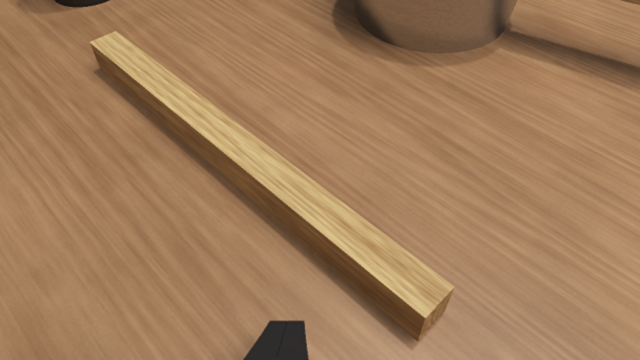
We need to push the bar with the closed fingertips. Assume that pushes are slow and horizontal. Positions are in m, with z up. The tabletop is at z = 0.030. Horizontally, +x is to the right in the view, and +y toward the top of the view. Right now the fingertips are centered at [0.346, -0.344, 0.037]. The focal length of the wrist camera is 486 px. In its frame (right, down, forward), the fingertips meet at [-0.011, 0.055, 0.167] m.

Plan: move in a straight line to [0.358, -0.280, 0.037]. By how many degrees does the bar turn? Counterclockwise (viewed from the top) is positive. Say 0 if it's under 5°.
12

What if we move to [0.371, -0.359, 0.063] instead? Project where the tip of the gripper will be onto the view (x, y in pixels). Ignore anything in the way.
[366, 350]
